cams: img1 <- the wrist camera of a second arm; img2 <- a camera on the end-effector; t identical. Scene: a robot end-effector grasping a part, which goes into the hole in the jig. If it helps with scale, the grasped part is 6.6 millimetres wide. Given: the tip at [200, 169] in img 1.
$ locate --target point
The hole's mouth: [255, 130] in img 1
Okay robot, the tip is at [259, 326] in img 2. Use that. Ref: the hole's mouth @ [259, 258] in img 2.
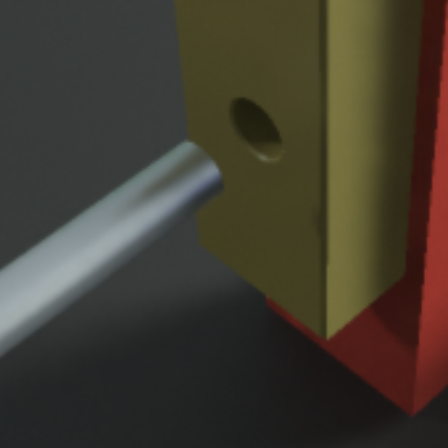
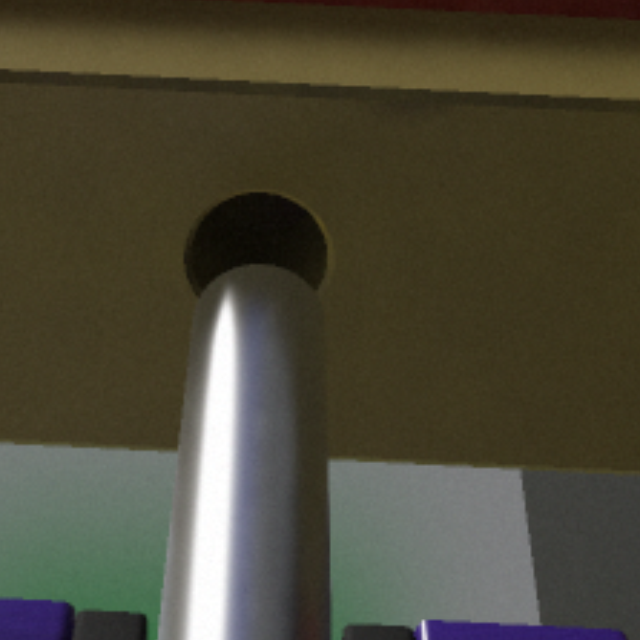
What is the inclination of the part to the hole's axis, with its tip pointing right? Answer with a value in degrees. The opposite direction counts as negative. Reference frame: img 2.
0
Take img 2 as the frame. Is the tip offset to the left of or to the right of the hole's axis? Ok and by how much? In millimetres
0 mm
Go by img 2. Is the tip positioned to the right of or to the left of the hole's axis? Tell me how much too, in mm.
0 mm
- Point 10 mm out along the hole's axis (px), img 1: [184, 181]
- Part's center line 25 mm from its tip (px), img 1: [6, 308]
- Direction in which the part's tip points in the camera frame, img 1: [0.74, -0.53, 0.41]
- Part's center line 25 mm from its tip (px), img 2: [246, 609]
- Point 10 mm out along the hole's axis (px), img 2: [254, 344]
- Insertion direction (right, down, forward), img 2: [0.03, -0.26, 0.96]
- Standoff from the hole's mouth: 8 mm
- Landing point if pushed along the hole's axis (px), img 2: [262, 262]
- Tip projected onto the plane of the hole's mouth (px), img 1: [254, 130]
